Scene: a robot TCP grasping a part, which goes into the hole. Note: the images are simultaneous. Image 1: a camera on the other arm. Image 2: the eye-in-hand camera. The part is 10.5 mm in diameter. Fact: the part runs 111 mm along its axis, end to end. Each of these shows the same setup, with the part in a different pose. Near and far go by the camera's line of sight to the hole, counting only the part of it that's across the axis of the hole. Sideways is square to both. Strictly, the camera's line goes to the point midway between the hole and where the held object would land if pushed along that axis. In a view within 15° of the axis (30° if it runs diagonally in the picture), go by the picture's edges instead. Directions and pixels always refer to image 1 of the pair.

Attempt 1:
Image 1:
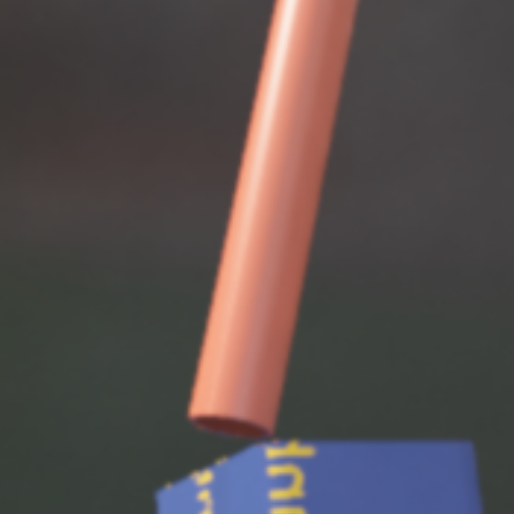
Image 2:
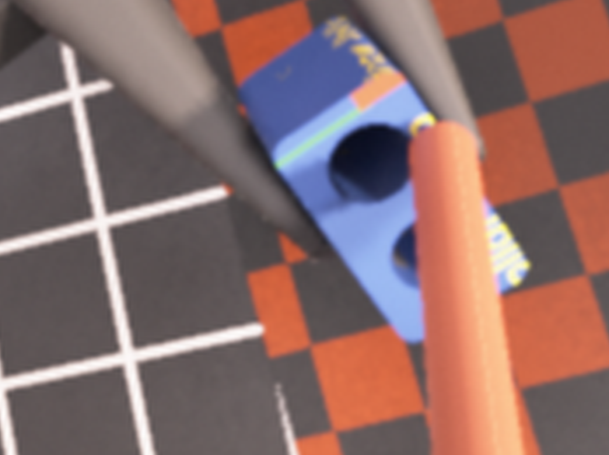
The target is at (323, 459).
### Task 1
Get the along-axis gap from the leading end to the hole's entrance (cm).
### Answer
0.48

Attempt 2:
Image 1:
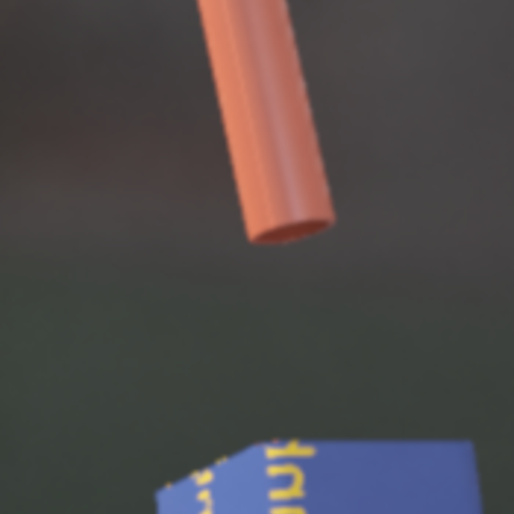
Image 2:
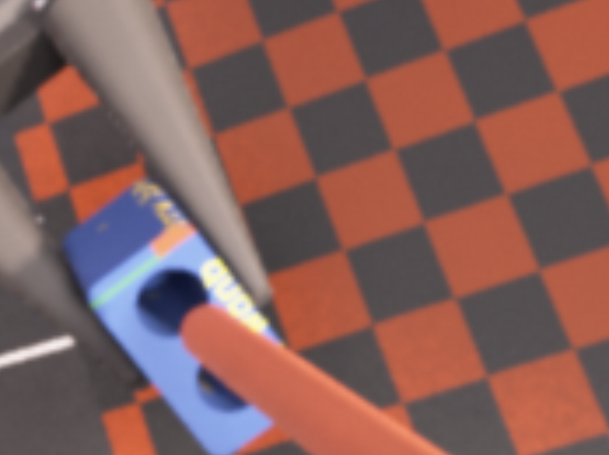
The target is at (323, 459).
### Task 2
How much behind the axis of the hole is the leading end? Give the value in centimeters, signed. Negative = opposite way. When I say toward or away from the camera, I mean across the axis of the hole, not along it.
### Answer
-0.50
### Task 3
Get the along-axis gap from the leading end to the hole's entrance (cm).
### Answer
2.94

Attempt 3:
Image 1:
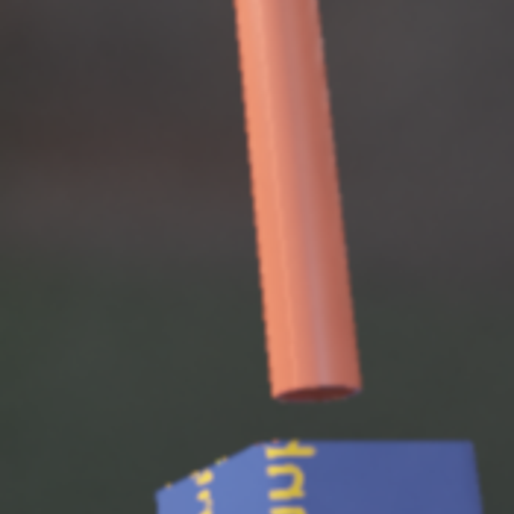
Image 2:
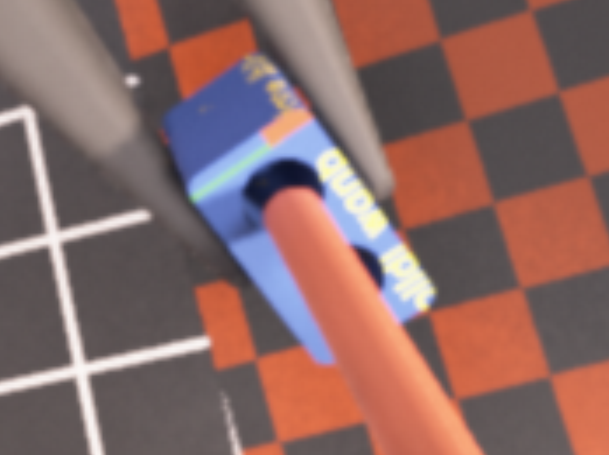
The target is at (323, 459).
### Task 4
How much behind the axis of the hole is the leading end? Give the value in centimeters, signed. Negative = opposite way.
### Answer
0.00
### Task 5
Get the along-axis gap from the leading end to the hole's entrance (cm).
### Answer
0.86

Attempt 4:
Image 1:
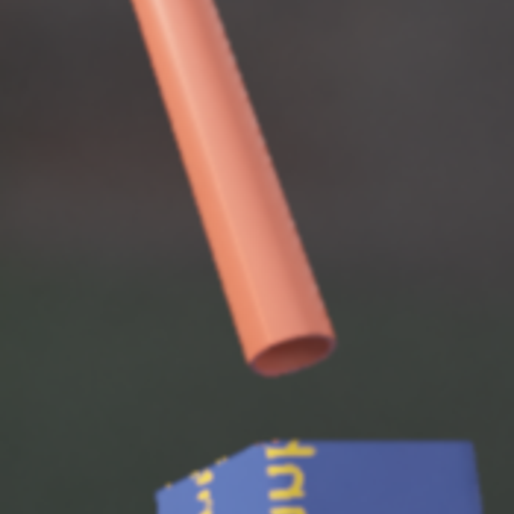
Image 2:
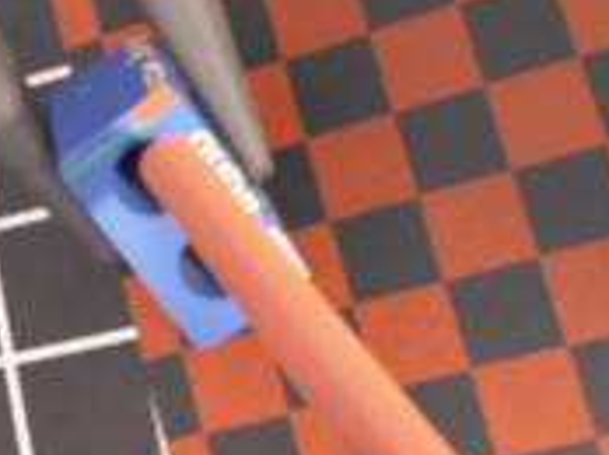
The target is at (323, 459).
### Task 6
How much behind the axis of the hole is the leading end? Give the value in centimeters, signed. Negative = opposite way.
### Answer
-0.74
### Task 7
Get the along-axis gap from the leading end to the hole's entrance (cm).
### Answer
1.24

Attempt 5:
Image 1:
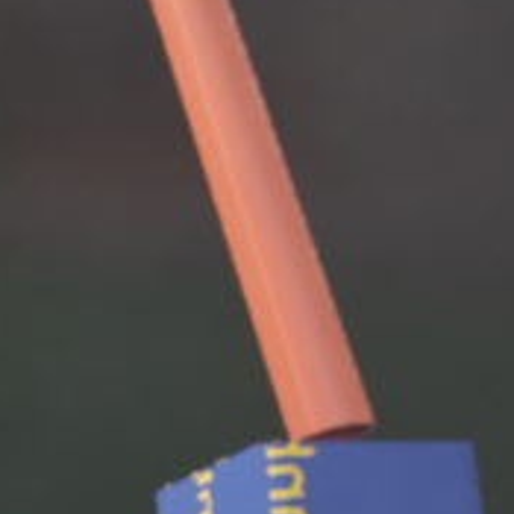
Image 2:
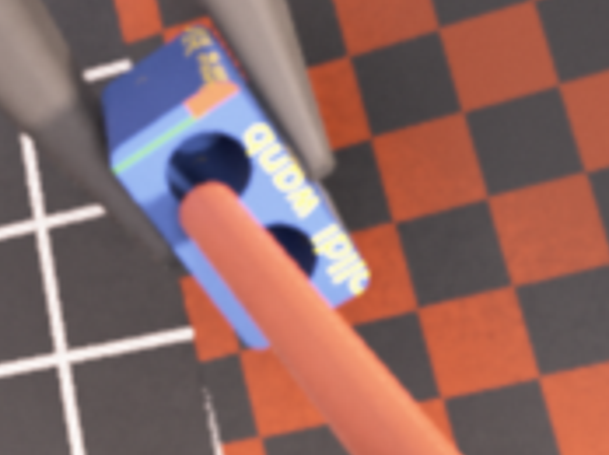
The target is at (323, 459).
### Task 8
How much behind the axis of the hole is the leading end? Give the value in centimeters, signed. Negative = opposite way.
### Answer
0.58
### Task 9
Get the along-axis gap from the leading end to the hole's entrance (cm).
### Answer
0.39

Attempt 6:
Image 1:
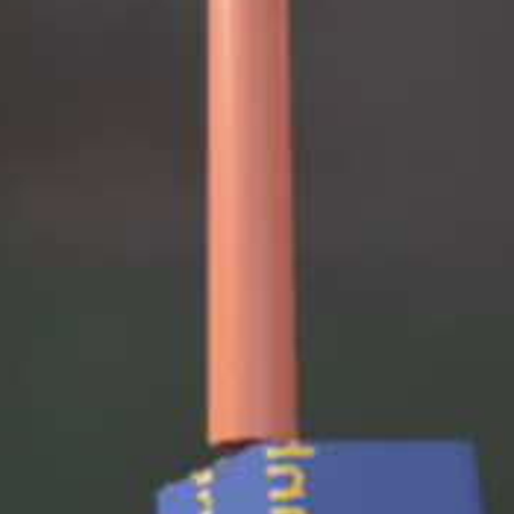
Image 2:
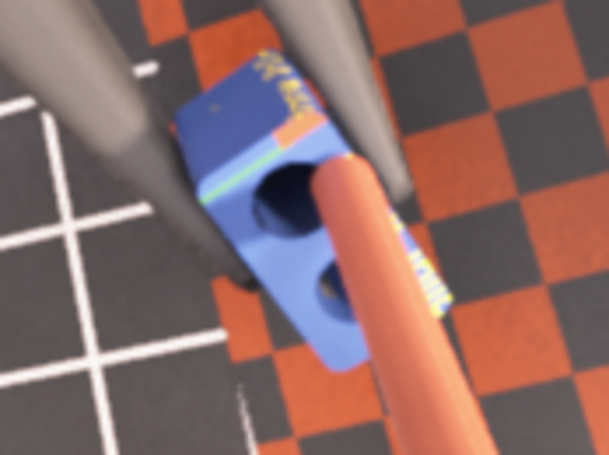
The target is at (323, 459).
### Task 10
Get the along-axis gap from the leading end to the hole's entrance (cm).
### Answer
0.19
